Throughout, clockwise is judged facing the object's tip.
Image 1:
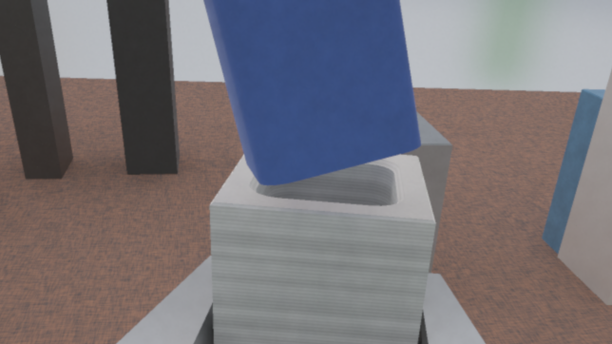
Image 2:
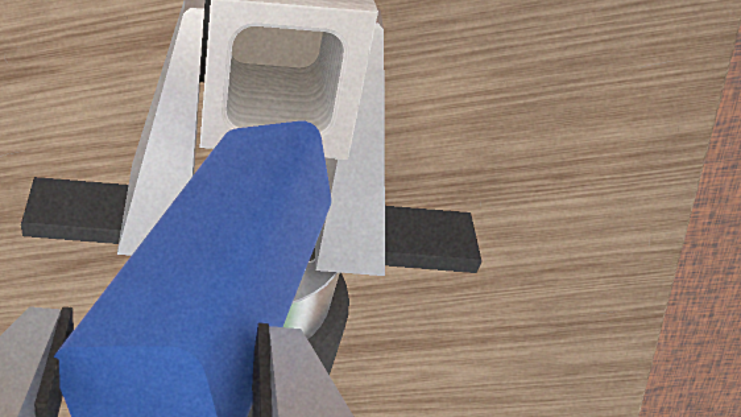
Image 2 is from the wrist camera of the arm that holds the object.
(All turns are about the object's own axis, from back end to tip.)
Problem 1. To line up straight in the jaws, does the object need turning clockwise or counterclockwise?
counterclockwise

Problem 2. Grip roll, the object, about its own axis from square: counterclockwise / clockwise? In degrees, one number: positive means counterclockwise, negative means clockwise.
-17.7
